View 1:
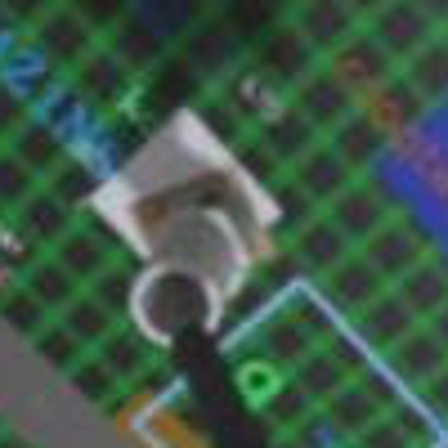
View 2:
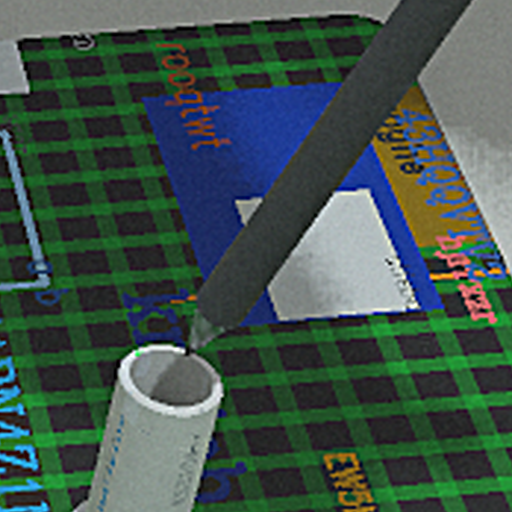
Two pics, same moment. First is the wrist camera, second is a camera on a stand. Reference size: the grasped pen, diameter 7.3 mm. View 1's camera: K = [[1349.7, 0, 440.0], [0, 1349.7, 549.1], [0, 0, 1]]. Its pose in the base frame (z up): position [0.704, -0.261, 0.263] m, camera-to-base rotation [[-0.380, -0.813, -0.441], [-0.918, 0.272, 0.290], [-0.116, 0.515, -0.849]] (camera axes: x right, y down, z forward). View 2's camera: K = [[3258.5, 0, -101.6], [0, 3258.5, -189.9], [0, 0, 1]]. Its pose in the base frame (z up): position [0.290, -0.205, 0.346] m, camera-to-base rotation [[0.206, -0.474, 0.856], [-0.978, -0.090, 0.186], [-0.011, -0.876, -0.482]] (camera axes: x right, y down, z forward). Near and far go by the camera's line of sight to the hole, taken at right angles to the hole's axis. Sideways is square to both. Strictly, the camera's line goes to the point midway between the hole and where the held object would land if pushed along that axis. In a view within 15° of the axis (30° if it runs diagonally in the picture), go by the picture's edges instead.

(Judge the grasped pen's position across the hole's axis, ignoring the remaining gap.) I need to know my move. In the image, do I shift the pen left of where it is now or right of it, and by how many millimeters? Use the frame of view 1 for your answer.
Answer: Left of it, 1.7 mm

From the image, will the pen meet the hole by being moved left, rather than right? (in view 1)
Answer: Yes

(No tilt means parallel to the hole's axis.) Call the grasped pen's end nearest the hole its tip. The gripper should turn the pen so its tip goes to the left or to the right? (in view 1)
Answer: So the tip goes to the right.
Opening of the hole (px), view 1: (175, 305)
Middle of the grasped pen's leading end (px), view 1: (181, 320)
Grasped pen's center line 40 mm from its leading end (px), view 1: (226, 415)
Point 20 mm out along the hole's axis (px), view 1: (158, 344)
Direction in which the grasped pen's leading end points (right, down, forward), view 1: [-0.32, -0.47, 0.82]
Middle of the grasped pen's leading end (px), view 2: (186, 354)
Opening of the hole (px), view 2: (171, 378)
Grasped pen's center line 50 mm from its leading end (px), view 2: (344, 131)
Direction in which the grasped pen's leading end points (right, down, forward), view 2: [-0.35, 0.69, 0.63]
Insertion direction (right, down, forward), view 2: [-0.15, 0.85, 0.51]
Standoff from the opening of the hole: 5.8 mm
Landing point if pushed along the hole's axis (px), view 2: (178, 385)
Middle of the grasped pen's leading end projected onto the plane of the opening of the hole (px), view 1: (185, 309)
